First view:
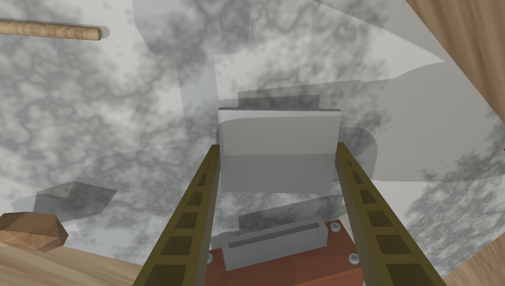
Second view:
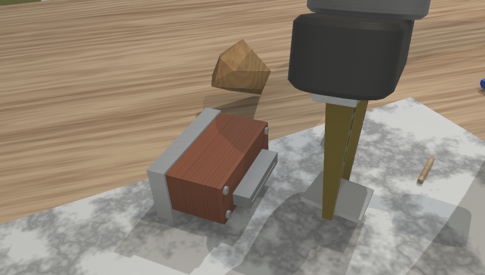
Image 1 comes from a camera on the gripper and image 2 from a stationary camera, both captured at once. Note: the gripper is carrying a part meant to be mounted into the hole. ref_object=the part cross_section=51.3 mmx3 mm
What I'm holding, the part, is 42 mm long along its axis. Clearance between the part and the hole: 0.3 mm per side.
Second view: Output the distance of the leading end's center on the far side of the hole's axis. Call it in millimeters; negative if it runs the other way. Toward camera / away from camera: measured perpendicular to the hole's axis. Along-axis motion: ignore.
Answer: -2.5
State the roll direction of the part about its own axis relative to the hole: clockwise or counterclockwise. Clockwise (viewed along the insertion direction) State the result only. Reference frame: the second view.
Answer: Clockwise
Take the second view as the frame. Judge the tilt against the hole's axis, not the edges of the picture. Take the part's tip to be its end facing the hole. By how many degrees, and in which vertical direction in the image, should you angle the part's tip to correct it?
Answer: 7.5° down
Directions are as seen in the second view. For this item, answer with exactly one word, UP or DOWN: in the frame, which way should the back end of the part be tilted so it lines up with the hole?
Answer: UP
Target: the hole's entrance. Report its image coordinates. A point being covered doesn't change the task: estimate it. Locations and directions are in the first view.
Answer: [274, 234]
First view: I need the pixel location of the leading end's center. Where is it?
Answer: [275, 191]
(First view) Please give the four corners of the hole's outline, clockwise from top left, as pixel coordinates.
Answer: [228, 243], [317, 221], [319, 226], [229, 248]
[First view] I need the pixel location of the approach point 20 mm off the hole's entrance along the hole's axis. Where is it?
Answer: [274, 209]
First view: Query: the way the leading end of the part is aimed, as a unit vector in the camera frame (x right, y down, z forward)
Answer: [0.00, 0.88, 0.47]
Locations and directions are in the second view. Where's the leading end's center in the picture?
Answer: [311, 184]
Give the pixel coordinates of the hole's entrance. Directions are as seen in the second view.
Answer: [264, 179]
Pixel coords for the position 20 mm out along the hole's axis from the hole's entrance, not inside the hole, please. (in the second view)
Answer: [289, 184]
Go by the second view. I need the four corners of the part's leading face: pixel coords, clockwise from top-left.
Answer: [321, 170], [320, 174], [300, 200], [301, 196]
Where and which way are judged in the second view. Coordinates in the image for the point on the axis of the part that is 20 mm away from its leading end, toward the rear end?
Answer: [337, 194]
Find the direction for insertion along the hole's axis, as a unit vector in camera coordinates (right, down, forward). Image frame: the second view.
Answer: [-0.91, -0.19, 0.36]
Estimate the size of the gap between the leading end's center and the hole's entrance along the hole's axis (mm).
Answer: 37.4
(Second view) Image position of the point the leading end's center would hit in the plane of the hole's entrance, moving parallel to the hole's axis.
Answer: [265, 173]
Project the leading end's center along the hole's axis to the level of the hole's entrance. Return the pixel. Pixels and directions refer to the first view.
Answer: [275, 242]
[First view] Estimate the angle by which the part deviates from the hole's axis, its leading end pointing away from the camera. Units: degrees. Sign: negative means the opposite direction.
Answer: -7.3
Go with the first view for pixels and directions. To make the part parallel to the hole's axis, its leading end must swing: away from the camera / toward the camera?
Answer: Away
